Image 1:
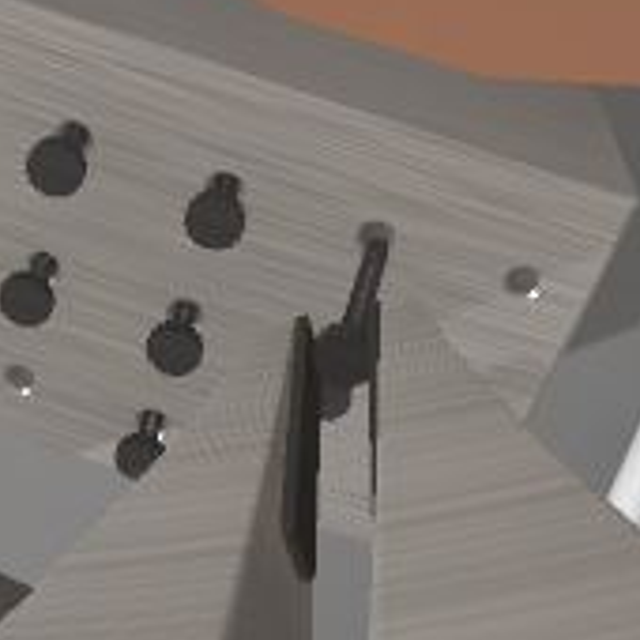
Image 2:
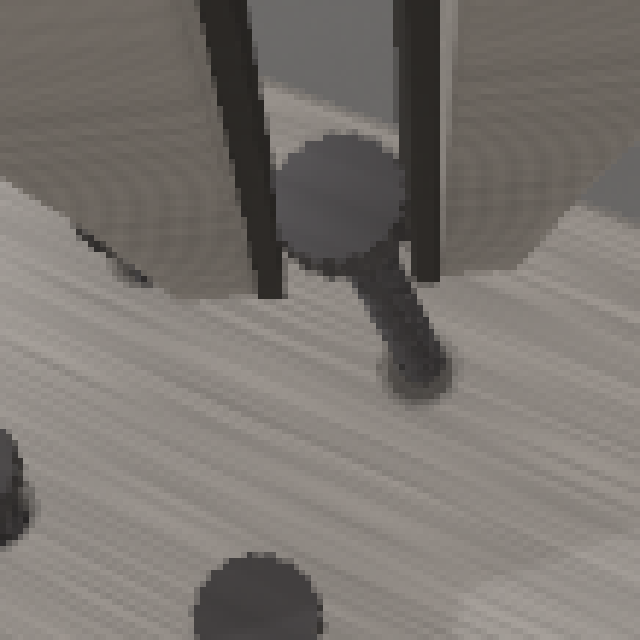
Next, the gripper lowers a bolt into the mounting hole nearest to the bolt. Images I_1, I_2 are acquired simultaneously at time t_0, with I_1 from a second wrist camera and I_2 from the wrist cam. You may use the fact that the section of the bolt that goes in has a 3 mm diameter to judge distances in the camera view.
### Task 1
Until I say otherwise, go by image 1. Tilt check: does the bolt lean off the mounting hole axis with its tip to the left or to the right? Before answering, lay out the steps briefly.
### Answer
Tip at (378, 246)
20 mm back along its center line: (349, 341)
If it were straight, that would be at (374, 337)
The difference has a component of 24.6 px to the left
At about 9.22 px/mm, that's 24.6 / 9.22 = 2.7 mm
Its rear end leans asin(2.7 / 20) = 8° that way, so its tip points to the right
Final answer: Right

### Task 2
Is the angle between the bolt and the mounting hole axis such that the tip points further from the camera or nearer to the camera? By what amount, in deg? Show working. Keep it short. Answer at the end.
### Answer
Tip at (378, 246)
20 mm back along its center line: (349, 341)
If it were straight, that would be at (374, 337)
The difference has a component of 5.7 px further from the camera
At about 7.53 px/mm, that's 5.7 / 7.53 = 0.8 mm
Its rear end leans asin(0.8 / 20) = 2° that way, so its tip points nearer to the camera
Final answer: Nearer, 2°

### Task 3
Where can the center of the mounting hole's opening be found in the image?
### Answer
(376, 238)

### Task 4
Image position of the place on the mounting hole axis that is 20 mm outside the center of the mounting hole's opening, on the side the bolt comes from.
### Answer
(371, 327)

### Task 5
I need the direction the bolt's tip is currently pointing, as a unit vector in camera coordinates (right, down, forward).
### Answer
[0.16, -0.38, 0.91]

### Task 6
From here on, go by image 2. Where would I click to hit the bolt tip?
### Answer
(423, 362)

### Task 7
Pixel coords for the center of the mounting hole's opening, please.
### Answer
(420, 368)

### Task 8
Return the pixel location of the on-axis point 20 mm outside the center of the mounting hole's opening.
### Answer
(402, 227)

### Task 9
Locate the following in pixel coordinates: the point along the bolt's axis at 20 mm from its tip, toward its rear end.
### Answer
(352, 227)

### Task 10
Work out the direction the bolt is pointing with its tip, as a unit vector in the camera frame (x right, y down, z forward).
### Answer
[0.26, 0.43, 0.86]

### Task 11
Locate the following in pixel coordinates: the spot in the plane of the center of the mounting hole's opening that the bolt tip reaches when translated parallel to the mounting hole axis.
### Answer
(424, 371)

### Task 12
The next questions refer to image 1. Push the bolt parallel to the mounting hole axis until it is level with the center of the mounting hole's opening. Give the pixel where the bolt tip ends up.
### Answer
(378, 240)

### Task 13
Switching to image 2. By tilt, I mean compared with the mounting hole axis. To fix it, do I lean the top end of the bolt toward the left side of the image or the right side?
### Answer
Right side

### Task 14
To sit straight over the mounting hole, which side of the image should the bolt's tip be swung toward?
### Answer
Left
